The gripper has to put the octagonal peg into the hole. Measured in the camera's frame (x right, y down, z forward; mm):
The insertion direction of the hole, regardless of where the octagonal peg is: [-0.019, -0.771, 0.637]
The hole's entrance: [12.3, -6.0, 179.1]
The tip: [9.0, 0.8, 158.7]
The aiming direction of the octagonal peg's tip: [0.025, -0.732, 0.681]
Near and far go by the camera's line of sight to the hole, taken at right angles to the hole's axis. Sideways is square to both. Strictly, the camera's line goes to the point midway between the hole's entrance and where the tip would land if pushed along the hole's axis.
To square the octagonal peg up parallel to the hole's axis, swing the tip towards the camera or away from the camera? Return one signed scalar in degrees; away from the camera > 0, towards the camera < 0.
-4
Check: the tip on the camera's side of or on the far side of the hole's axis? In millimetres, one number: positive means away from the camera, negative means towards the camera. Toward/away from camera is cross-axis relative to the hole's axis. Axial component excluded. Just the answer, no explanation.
-11.7
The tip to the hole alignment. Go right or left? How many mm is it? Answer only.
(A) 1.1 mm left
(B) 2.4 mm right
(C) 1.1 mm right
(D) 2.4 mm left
B
